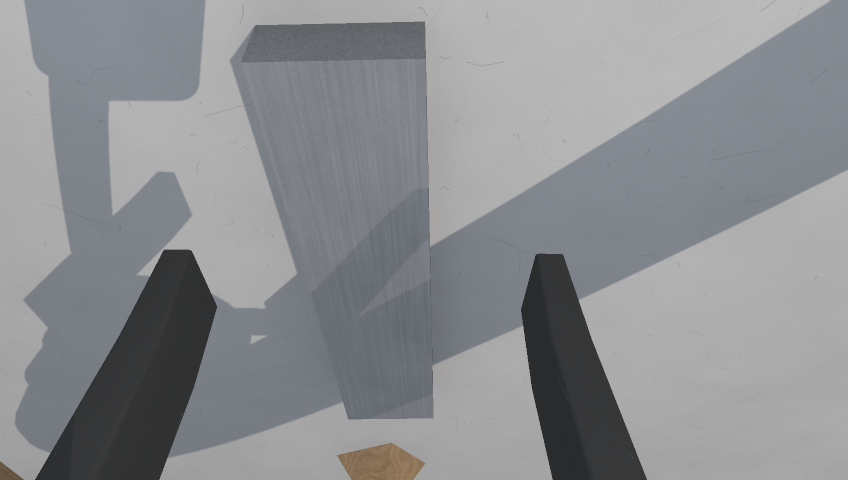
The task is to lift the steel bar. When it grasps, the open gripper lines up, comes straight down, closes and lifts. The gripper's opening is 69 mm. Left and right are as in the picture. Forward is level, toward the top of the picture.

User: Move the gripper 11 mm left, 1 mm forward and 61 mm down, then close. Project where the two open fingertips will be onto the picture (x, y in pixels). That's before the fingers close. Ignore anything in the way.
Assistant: [220, 105] and [463, 109]

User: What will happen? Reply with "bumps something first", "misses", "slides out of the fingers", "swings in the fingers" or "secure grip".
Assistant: swings in the fingers
